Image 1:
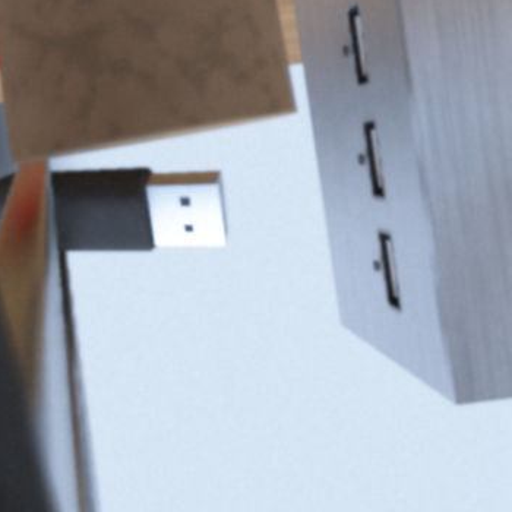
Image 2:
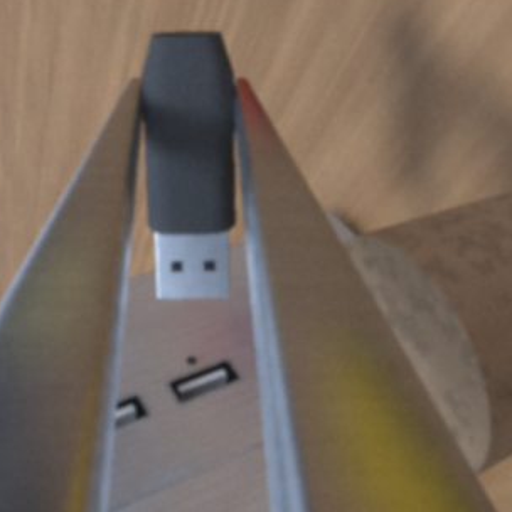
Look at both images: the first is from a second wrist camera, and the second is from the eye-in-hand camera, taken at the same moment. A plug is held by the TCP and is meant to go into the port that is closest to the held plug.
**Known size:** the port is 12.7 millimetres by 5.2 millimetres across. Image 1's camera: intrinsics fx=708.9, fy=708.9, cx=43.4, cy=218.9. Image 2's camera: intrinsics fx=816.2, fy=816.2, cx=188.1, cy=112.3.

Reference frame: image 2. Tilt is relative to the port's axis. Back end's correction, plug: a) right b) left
a
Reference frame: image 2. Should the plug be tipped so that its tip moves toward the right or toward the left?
Its tip should move toward the left.
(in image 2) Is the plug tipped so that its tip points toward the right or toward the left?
Its tip points toward the right.
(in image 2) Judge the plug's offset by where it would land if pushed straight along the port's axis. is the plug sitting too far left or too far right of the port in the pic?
too far left
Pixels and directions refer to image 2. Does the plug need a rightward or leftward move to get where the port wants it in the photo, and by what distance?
Rightward, 1.9 mm
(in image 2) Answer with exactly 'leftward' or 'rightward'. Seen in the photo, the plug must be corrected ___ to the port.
rightward
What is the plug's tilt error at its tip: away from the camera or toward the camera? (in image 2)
The tip is off by 19° toward the camera.
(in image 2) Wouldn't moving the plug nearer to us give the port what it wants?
No
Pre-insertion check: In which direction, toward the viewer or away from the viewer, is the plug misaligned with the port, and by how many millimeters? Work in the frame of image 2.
Toward the viewer, 4.4 mm
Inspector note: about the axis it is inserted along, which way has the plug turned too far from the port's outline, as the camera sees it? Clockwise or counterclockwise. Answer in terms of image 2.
clockwise
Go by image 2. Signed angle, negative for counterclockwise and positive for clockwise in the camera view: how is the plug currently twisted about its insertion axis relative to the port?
26°
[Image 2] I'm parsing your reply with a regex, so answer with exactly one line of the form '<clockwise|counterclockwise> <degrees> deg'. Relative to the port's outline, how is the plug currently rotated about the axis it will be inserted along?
clockwise 26 deg
